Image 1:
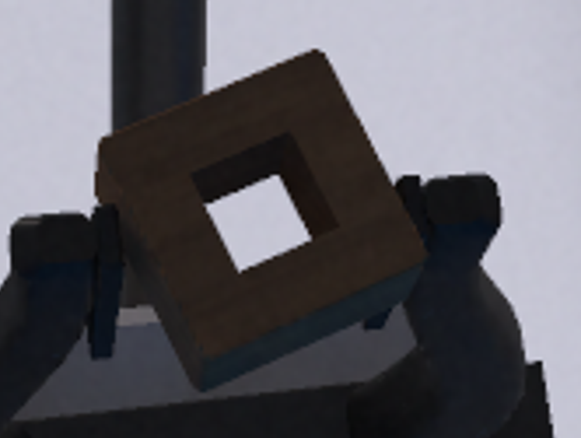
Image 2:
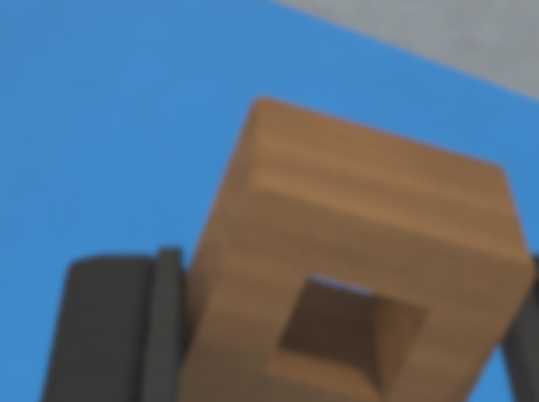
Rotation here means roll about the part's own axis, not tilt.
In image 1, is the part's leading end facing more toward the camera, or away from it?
toward
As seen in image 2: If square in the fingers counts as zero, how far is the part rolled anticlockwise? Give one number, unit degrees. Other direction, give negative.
-19
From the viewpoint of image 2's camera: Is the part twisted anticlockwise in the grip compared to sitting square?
no
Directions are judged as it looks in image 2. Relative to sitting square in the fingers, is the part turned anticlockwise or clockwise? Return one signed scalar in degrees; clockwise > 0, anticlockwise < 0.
19
